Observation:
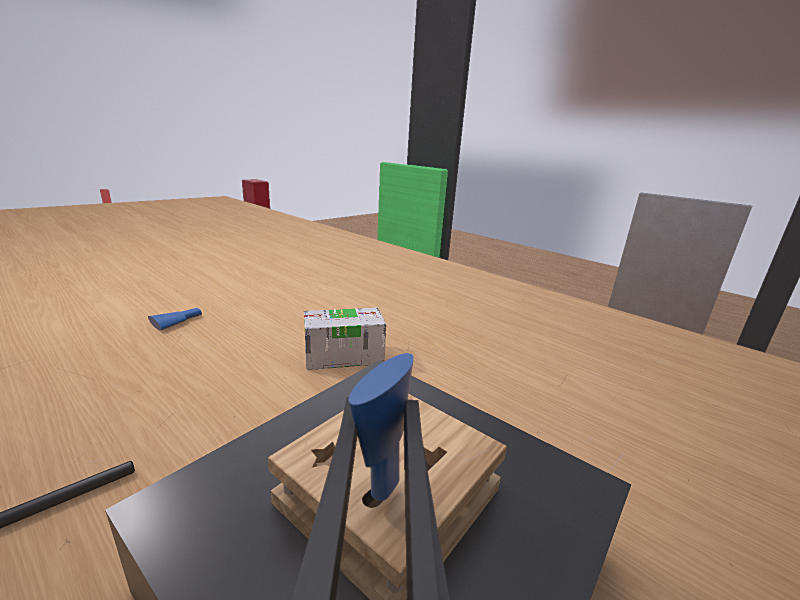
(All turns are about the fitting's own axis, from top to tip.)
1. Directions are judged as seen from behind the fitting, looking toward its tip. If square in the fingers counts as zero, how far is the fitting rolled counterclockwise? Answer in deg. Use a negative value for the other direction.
-29
